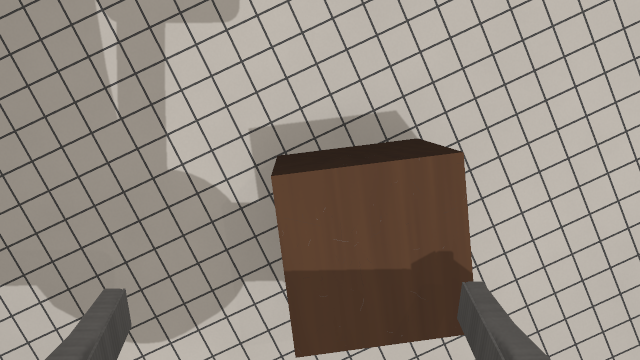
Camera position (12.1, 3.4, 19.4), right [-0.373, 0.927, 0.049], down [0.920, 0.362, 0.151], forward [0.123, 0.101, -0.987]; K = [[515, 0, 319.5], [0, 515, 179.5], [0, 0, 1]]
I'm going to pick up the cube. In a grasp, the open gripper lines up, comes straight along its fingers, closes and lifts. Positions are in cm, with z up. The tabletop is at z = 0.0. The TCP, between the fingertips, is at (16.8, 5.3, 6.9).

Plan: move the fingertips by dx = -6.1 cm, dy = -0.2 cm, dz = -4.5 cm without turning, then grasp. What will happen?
The fingers miss it, and close on air.

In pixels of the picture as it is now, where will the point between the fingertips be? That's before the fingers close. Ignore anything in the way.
(358, 81)
